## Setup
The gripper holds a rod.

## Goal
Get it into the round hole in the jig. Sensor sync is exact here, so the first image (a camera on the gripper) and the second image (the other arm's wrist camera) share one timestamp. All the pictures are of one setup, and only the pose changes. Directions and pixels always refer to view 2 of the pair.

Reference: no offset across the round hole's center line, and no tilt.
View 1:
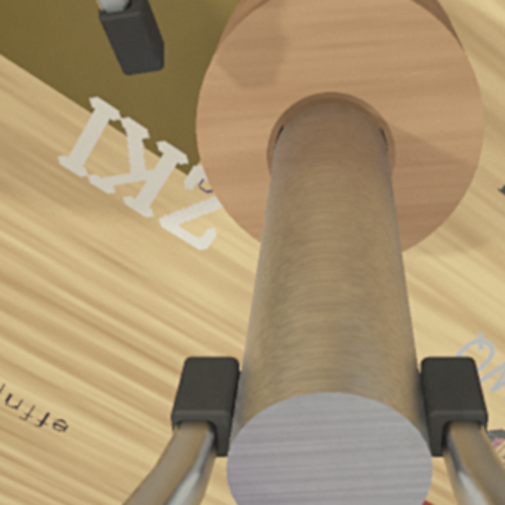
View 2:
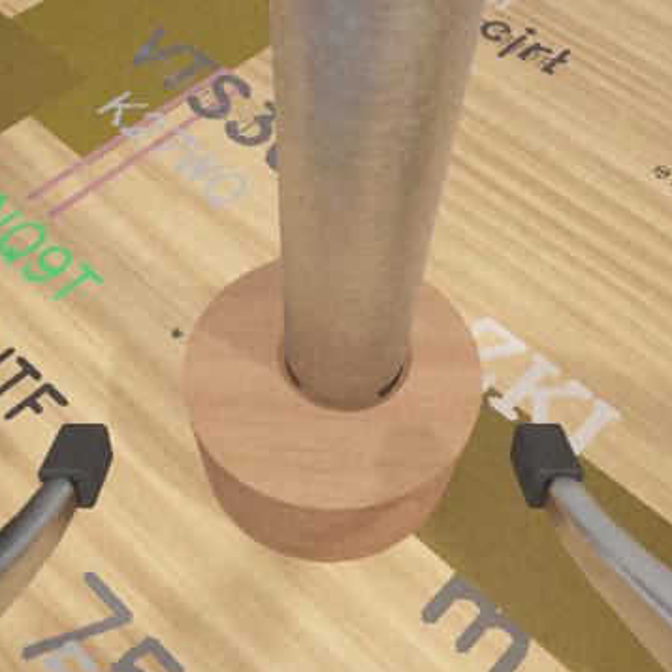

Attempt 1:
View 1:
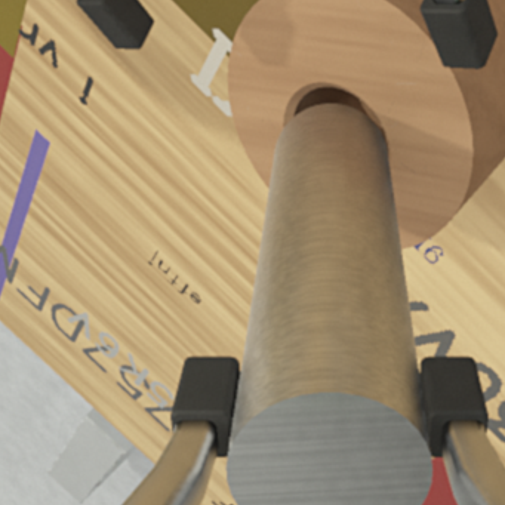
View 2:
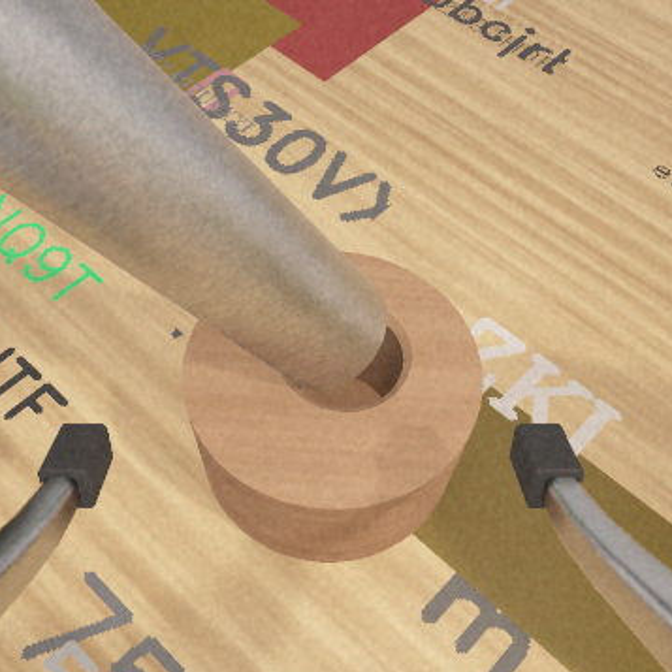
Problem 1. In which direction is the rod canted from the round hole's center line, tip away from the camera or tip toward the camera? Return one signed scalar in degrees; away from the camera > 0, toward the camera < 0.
9
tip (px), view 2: (331, 332)
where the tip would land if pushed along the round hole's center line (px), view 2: (330, 351)
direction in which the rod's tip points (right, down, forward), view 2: [0.53, 0.28, 0.80]
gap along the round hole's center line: 8 mm
